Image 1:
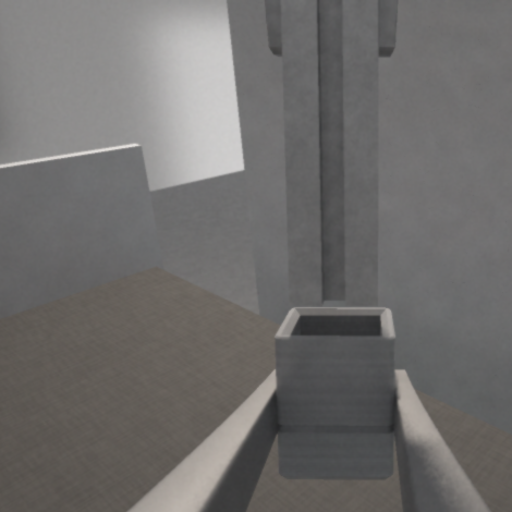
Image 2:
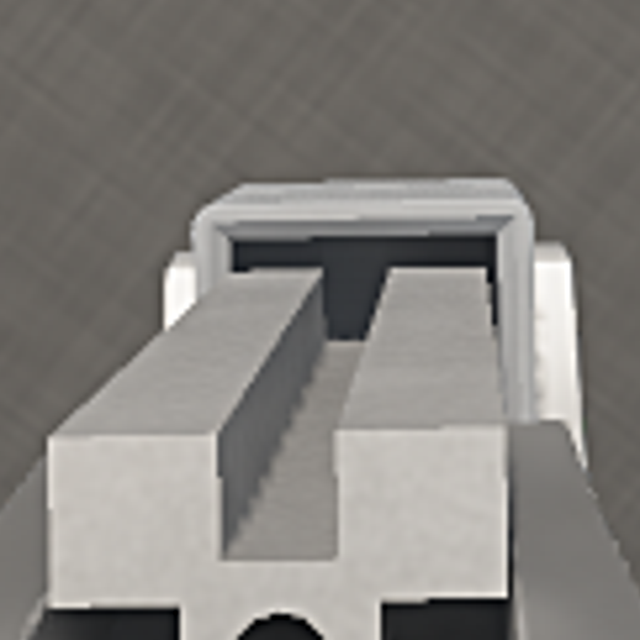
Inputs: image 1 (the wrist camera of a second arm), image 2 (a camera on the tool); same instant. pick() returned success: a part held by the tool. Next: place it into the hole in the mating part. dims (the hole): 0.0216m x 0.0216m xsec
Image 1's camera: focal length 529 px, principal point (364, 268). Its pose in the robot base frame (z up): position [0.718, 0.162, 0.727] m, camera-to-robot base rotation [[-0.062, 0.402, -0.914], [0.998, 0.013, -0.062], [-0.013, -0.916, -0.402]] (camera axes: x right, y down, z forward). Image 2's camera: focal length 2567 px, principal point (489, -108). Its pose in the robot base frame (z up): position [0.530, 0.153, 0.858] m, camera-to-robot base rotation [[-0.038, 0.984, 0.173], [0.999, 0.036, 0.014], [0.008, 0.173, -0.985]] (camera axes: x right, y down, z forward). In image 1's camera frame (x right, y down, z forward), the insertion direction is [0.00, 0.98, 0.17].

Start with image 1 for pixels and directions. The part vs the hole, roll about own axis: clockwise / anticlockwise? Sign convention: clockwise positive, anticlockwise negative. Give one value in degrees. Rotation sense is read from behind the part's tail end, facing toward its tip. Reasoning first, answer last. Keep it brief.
Across its tip, its midline runs from (295, 296) to (377, 296)
Matched to the hole, that would run from (295, 296) to (377, 296)
So it's rolled about 0°
Final answer: 0
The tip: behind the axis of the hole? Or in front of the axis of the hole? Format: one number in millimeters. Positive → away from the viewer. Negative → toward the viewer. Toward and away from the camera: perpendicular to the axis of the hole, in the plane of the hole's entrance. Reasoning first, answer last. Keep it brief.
Tip at (336, 296), hole at (337, 320)
Gap along the axis ≈ 6.5 mm
Pushed straight in, it lands at (336, 322)
Its miss has a component of 1.3 px toward the viewer
Scale that way ≈ 1.1 px/mm
Offset = 1.3 / 1.1 = 1.2 mm
Final answer: -1.2
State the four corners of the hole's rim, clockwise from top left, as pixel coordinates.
(300, 309), (380, 310), (382, 334), (287, 333)
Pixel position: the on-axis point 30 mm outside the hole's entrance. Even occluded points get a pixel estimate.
(337, 199)
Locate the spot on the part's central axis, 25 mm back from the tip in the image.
(335, 192)
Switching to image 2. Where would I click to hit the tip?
(359, 398)
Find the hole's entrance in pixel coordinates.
(365, 372)
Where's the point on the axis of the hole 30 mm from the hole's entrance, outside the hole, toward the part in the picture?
(351, 427)
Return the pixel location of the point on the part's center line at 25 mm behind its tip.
(344, 448)
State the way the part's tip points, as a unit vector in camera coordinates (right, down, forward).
[-0.01, 0.06, 1.00]
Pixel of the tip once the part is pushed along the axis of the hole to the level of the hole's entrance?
(361, 387)
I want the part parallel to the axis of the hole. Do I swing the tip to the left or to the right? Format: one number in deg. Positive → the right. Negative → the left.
0
